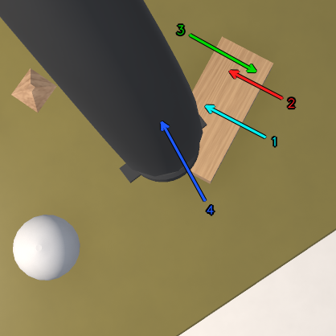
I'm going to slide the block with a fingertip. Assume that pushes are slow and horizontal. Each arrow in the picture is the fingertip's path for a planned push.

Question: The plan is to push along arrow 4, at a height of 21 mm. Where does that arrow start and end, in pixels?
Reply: From [204, 200] to [162, 122]

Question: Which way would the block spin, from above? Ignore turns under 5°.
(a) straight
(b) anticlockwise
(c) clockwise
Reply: c
